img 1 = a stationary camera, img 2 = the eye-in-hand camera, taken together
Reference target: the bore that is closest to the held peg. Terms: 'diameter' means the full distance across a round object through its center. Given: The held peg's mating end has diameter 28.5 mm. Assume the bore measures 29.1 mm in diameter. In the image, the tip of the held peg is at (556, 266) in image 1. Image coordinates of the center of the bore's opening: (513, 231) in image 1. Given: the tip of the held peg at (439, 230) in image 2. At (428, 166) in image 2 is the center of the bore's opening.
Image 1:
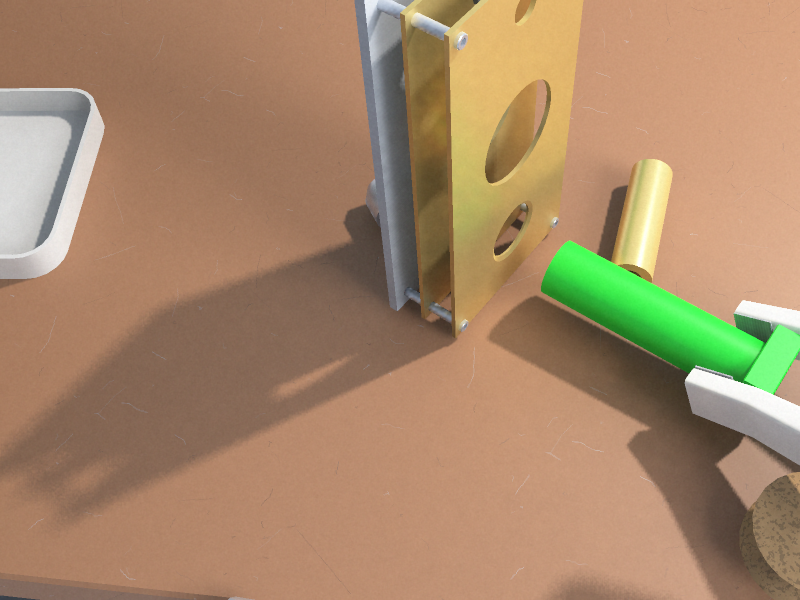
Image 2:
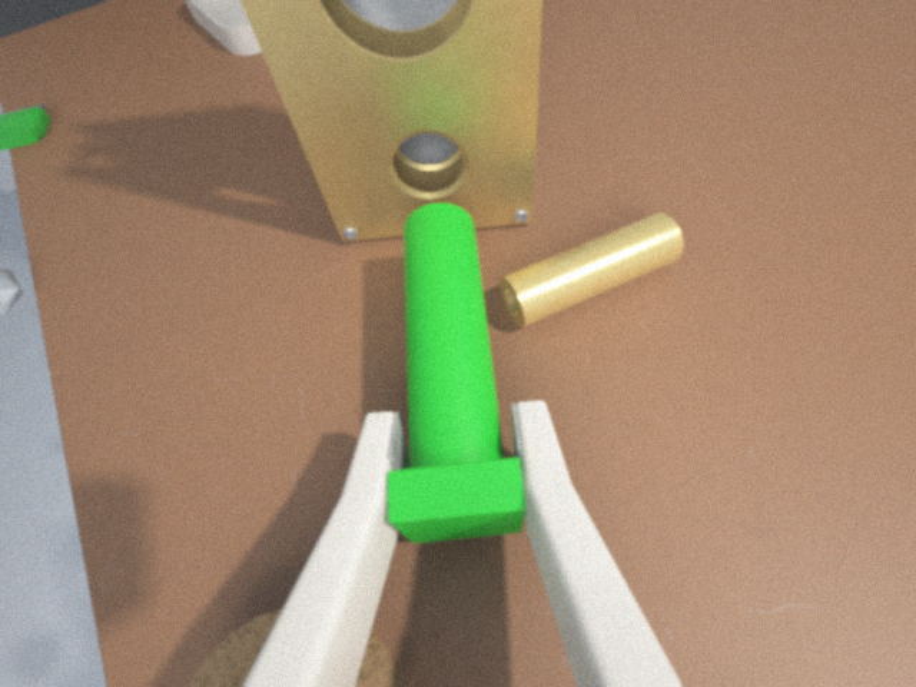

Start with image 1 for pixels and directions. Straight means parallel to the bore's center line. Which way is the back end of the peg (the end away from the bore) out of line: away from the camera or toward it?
Away from the camera

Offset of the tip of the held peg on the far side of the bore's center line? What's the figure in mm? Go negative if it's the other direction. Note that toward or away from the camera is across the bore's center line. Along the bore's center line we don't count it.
11

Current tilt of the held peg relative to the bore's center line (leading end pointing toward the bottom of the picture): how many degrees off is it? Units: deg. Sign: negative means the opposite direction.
0.9
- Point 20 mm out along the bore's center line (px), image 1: (547, 250)
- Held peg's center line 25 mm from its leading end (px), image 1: (601, 291)
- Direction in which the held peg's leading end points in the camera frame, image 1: [-0.81, -0.48, 0.35]
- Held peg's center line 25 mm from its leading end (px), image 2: (442, 278)
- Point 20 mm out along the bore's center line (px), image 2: (428, 199)
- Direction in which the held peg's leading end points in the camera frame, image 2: [-0.08, -0.85, 0.52]
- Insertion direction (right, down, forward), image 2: [-0.04, -0.84, 0.54]
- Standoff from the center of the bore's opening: 24 mm
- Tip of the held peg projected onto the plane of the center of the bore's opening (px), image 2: (438, 189)
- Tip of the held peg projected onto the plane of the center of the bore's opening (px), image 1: (515, 243)

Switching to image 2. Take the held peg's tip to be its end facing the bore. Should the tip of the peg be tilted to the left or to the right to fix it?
The tip should be tilted to the right.

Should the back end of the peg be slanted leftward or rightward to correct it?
It should be slanted leftward.
